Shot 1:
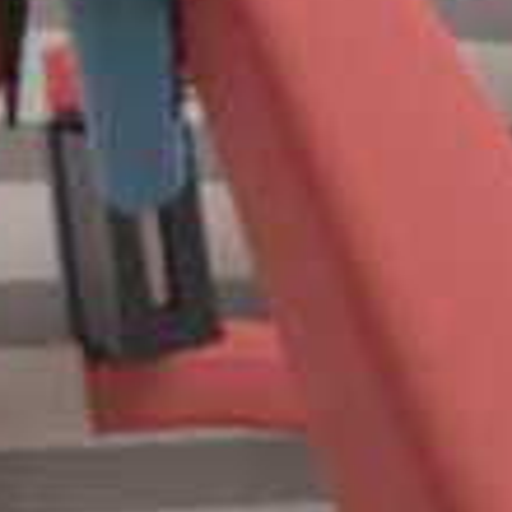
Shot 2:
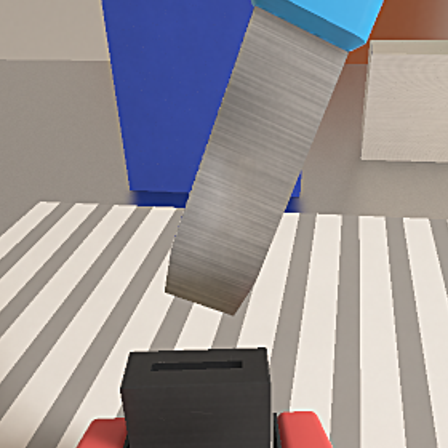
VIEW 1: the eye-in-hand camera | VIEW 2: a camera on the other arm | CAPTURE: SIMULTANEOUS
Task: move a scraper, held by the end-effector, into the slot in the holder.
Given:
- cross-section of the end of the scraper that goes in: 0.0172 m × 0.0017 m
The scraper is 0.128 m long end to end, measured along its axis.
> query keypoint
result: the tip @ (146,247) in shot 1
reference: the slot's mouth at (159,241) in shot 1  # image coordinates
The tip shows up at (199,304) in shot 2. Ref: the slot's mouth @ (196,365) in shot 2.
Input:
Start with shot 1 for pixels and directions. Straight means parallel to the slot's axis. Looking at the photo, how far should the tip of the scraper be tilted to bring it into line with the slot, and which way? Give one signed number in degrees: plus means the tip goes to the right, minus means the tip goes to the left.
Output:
-14°
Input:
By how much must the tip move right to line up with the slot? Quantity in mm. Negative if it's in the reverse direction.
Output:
4
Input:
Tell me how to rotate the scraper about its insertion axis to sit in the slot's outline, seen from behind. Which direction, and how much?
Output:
Clockwise, 3 degrees
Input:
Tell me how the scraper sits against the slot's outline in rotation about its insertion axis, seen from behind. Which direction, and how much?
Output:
Counterclockwise, 3 degrees
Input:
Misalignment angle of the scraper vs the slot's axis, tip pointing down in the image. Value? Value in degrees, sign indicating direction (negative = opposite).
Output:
21
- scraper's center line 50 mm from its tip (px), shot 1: (126,113)
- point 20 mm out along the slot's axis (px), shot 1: (195,257)
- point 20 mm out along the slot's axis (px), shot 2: (189,273)
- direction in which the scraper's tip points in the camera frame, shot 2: [-0.37, 0.87, 0.33]
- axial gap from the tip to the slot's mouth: 12 mm
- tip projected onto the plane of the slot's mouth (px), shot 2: (203,354)
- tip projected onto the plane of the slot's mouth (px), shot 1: (128,238)
